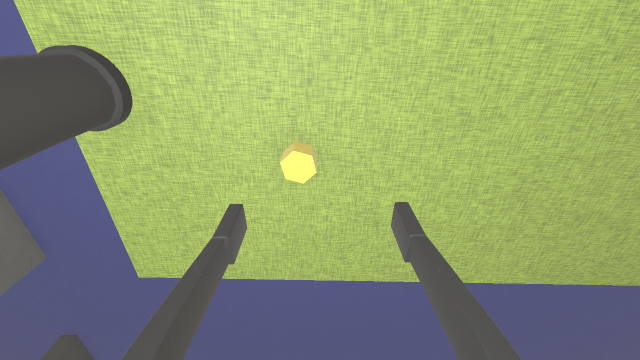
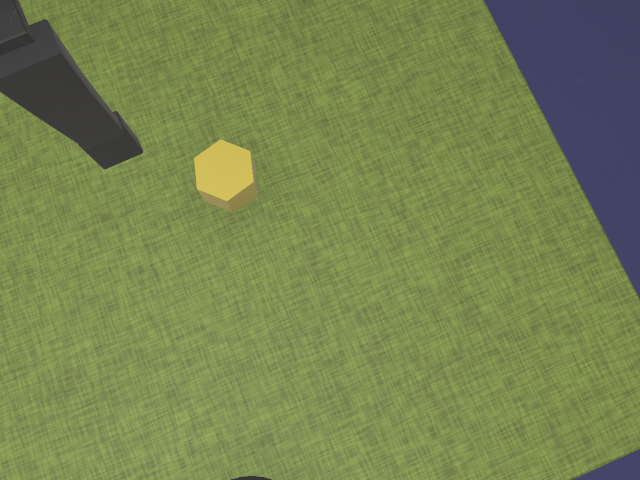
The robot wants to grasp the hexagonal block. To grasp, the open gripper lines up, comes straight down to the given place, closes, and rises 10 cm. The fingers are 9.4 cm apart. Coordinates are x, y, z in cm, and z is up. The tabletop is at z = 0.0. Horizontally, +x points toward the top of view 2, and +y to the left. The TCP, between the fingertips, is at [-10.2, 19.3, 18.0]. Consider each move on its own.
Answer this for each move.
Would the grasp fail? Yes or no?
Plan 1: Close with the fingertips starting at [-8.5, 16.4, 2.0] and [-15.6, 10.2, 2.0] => No
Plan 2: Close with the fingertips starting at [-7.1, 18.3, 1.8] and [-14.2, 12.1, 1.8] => No
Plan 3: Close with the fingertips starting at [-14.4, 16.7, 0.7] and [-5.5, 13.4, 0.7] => No
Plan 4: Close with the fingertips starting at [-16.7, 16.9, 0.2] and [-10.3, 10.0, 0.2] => Yes
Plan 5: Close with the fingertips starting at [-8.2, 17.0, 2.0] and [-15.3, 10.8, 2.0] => No
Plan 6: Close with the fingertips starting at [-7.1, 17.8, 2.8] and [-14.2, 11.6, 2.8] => No
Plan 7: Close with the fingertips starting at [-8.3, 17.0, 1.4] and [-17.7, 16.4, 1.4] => Yes
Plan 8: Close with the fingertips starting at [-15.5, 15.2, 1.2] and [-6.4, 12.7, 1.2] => No
